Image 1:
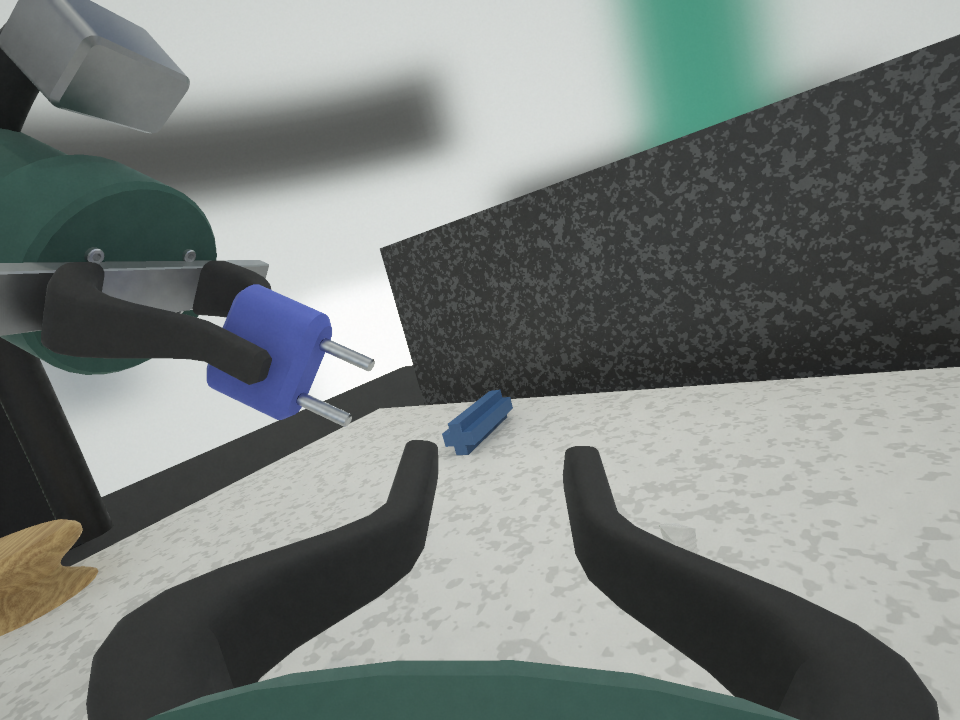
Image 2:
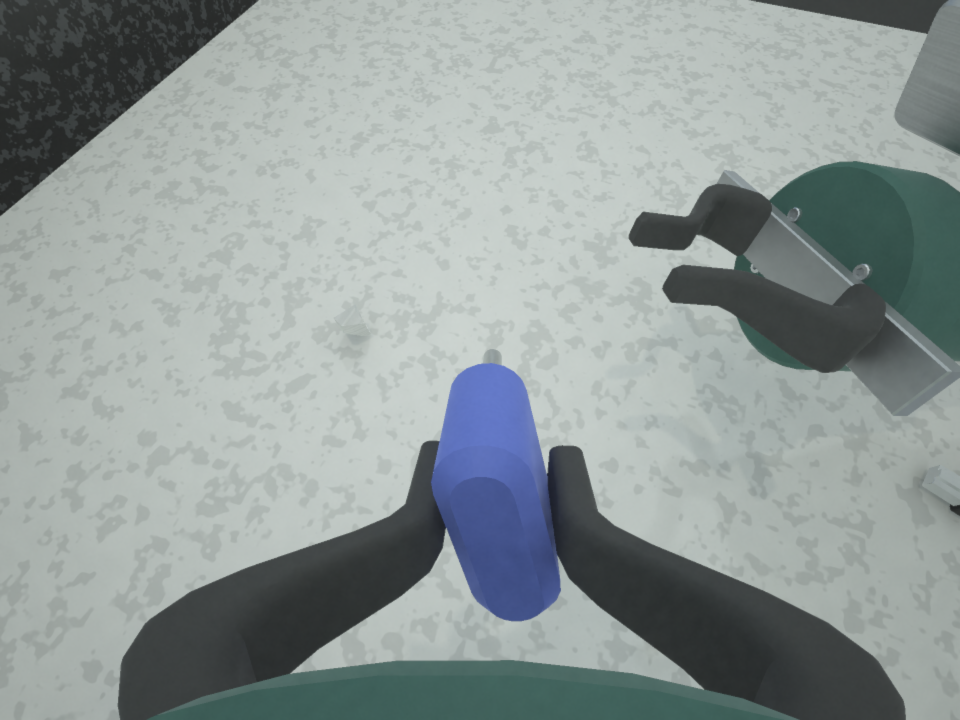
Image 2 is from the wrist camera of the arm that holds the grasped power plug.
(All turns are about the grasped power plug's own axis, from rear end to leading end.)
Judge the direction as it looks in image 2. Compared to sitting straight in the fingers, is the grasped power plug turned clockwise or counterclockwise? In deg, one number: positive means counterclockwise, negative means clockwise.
+15
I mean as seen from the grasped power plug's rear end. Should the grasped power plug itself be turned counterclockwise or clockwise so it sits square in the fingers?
Clockwise
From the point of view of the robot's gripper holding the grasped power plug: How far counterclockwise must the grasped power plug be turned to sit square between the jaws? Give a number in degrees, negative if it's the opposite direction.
-15
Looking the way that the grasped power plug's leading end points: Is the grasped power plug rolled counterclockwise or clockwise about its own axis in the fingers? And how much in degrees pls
Counterclockwise, 15°
